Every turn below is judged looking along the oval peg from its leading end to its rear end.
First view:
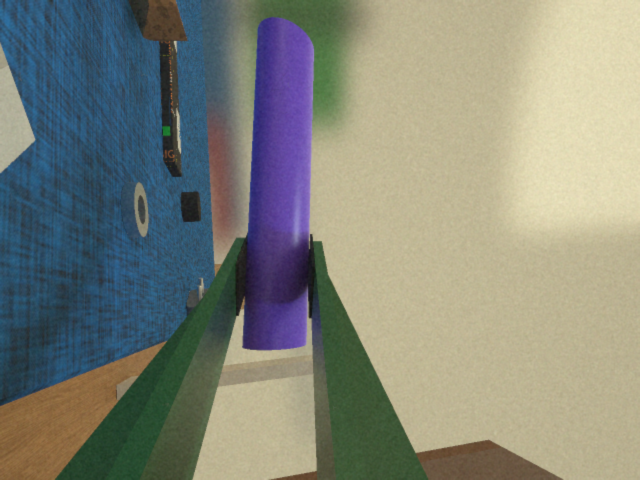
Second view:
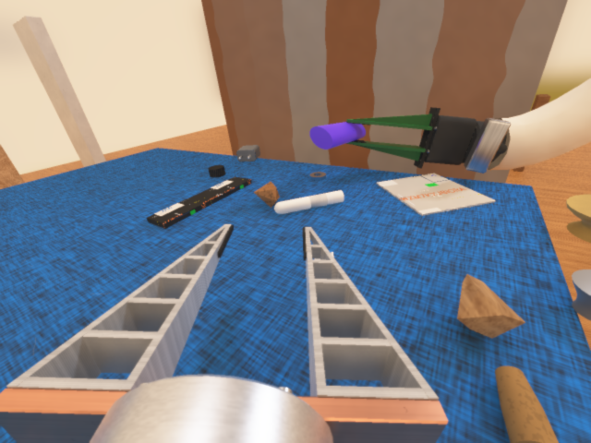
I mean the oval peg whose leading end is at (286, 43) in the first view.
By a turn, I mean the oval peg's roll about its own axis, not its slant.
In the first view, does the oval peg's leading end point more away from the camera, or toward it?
away
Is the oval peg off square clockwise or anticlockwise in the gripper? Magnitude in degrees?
clockwise, 26°
